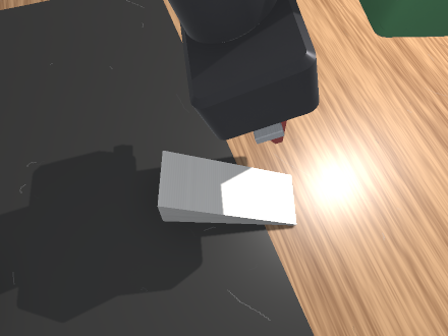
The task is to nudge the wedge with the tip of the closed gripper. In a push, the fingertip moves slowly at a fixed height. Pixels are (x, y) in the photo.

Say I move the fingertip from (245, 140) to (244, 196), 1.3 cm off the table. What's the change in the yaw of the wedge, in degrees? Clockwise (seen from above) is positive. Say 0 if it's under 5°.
33
